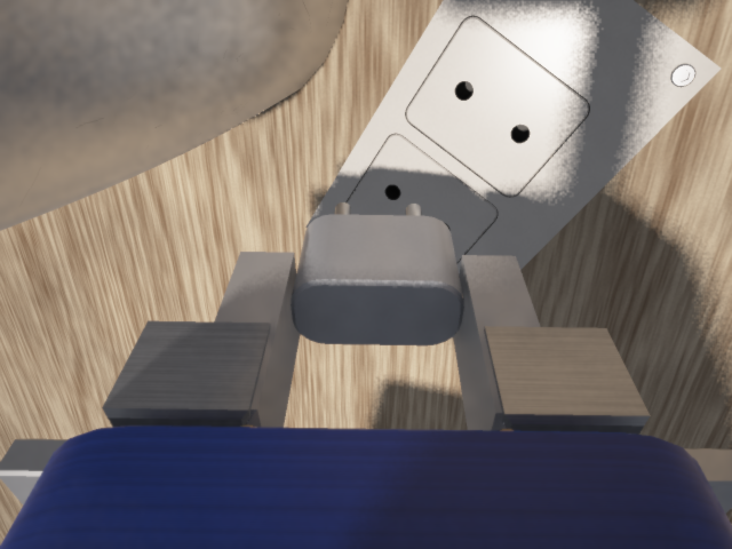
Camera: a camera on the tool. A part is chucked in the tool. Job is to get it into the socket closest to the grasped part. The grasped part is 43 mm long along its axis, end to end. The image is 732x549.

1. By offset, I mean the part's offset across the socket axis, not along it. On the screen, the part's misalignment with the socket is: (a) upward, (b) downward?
(a) upward
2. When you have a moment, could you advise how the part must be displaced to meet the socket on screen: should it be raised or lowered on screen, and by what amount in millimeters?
Lowered, 7.1 mm
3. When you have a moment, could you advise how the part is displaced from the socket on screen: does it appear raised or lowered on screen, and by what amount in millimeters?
Raised, 7.1 mm
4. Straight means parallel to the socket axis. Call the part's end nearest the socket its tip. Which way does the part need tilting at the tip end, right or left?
Right
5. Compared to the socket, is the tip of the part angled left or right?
Left.
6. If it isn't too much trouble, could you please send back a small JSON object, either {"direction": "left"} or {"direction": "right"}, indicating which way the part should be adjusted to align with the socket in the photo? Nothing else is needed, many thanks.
{"direction": "right"}
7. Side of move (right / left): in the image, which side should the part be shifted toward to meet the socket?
Right
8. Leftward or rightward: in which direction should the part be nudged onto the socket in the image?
Rightward
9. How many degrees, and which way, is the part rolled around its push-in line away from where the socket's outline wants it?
30° counterclockwise.
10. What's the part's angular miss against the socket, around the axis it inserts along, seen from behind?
30 degrees counterclockwise
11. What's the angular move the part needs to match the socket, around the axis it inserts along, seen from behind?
30 degrees clockwise
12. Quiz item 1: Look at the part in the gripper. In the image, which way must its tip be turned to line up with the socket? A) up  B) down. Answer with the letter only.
B
